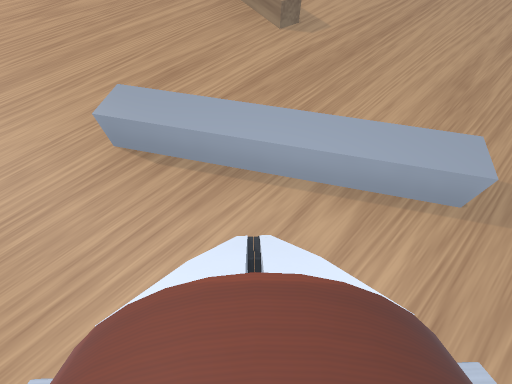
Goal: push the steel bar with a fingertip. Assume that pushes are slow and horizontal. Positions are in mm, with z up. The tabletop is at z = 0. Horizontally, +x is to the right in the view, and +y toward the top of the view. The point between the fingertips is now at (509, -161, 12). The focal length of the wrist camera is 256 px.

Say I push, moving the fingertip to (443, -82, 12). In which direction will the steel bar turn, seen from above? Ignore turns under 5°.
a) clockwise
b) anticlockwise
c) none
a

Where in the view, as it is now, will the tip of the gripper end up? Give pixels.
(145, 118)

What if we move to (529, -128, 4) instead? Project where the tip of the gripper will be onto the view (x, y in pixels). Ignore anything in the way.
(291, 188)

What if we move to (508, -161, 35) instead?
(250, 217)

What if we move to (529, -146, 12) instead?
(295, 212)

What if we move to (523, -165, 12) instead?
(284, 251)
